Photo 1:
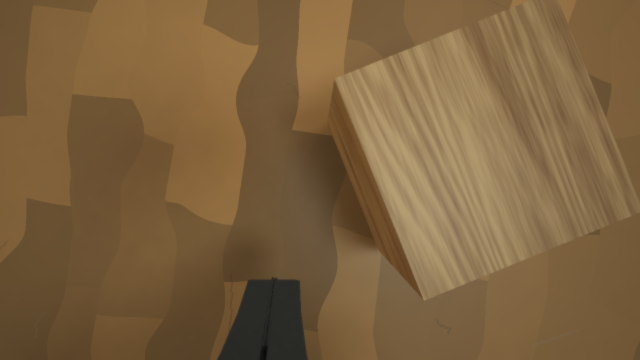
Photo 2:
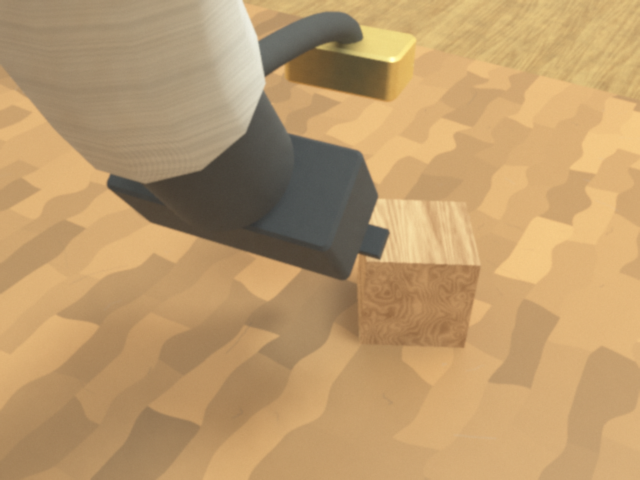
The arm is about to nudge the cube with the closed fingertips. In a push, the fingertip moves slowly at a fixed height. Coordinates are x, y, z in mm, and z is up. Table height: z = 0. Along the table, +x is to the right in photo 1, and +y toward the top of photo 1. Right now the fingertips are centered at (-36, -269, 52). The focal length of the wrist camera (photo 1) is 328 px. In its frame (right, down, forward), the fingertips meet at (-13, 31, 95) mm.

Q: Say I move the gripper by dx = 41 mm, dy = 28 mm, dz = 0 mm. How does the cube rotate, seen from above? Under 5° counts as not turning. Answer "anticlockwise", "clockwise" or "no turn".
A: no turn

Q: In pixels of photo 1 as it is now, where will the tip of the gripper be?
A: (416, 190)

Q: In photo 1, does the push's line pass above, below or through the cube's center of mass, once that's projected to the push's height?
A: Through it

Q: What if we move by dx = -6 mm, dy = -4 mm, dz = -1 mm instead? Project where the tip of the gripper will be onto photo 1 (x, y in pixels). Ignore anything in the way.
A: (254, 300)

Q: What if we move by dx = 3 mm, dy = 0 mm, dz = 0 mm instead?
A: (286, 288)

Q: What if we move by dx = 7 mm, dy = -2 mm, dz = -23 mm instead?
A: (302, 273)

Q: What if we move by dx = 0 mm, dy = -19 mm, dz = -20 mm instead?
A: (282, 325)

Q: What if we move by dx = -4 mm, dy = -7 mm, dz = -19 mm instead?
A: (270, 290)

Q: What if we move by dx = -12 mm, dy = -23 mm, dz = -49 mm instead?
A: (261, 304)
